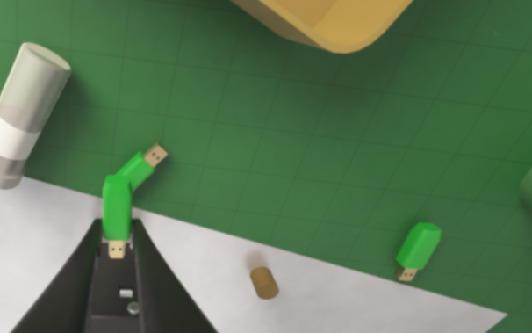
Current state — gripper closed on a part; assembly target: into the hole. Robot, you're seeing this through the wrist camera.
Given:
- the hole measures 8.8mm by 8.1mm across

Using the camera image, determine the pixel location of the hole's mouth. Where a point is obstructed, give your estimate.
(126, 290)
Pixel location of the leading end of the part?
(116, 253)
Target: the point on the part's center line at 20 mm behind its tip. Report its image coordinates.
(117, 220)
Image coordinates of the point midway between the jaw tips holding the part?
(117, 221)
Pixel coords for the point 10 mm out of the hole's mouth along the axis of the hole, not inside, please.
(126, 276)
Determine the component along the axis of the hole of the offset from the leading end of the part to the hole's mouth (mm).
25.2
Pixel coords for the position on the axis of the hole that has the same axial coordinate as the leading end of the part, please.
(126, 254)
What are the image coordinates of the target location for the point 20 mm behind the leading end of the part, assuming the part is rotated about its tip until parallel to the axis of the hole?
(116, 220)
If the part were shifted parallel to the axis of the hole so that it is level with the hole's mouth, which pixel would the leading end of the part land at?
(117, 290)
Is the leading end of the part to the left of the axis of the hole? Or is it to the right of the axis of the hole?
left
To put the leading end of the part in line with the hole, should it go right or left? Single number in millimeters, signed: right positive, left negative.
4.8
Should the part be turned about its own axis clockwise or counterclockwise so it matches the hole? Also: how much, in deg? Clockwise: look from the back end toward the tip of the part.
3° clockwise
